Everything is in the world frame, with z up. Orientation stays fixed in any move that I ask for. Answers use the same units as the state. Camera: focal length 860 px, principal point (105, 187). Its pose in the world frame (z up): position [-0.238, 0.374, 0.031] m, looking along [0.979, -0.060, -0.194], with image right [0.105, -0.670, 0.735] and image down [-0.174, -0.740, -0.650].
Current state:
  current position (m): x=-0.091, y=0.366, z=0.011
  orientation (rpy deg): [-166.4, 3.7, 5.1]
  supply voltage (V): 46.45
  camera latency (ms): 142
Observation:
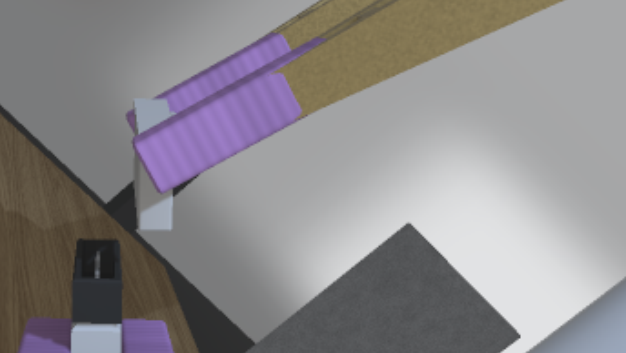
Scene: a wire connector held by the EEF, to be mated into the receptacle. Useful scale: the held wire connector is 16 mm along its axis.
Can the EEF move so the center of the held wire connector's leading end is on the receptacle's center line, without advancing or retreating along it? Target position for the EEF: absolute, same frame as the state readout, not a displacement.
x=-0.092, y=0.372, z=0.004
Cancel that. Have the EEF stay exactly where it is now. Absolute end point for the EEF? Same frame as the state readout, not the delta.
x=-0.091, y=0.366, z=0.011
